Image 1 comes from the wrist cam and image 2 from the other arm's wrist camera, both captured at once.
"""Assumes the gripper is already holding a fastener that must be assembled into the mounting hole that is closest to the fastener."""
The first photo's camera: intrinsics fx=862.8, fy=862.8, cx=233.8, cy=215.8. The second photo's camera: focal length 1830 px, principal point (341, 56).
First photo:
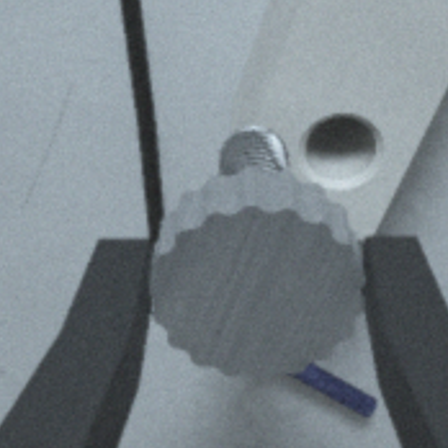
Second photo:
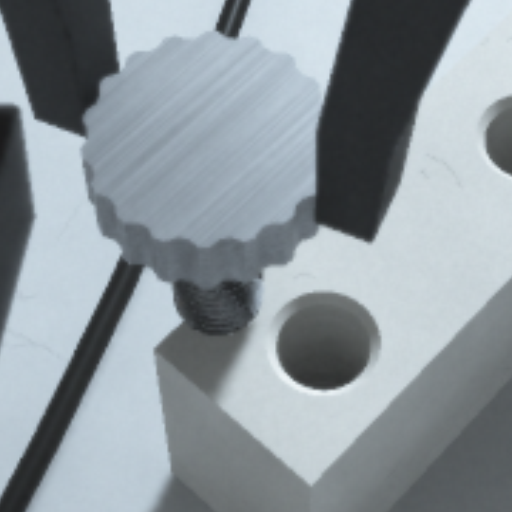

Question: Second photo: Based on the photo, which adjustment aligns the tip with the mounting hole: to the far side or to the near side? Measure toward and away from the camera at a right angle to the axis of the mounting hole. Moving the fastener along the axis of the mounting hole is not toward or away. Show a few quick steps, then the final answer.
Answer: The second photo: tip at (218, 297), mounting hole at (323, 342)
The first photo: tip at (253, 155), mounting hole at (341, 152)
Let g be the gap along the axis, d the offset away from the second photo's camera, and s the offset to the right in the second photo
s ≈ -18.0 mm
In the second photo it looks 7.4 mm out along the axis: 0.44 g + 0.9 d + 0.06 s = 7.4
In the first photo it looks -3.2 mm out along the axis: 0.47 g - 0.86 d - 0.2 s = -3.2
Solving: g = 1.5 mm, d = 8.7 mm
So: near side
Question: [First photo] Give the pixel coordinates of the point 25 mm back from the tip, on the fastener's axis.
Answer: (255, 213)
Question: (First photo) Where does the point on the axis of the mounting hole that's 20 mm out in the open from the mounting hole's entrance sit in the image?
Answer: (349, 196)
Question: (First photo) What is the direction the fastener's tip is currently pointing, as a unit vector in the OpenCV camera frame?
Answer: [0.01, -0.53, 0.85]
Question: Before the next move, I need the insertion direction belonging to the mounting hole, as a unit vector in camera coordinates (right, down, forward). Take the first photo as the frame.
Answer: [0.02, -0.53, 0.85]
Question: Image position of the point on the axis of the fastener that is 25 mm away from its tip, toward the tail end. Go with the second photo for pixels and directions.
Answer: (214, 227)
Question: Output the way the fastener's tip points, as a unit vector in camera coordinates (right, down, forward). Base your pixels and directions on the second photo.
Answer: [-0.02, 0.57, 0.82]
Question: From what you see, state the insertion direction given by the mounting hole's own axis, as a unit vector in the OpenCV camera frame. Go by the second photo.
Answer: [-0.02, 0.58, 0.82]
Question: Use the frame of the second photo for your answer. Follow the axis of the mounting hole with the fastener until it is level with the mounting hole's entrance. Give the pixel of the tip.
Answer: (219, 301)
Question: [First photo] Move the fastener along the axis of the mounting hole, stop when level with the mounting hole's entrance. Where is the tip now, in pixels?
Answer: (253, 152)
